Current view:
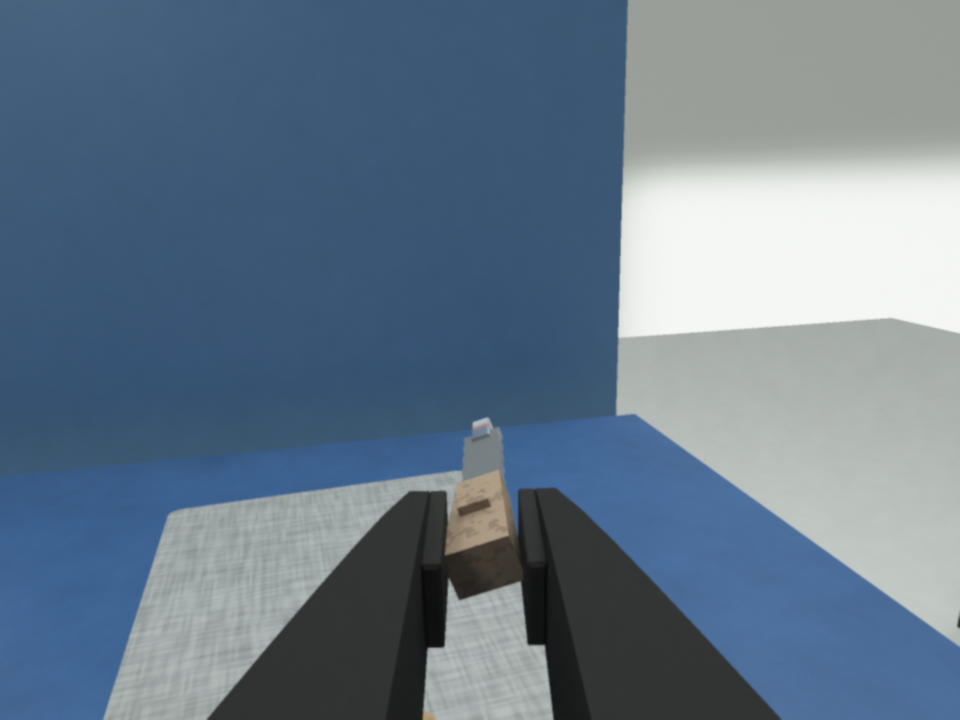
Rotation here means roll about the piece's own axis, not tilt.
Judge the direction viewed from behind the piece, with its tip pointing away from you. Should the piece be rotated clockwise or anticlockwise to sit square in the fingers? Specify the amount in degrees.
clockwise, 19°

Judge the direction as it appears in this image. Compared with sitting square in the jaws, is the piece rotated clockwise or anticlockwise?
anticlockwise

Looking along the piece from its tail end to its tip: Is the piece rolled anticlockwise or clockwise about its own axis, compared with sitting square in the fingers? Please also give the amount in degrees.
anticlockwise, 19°
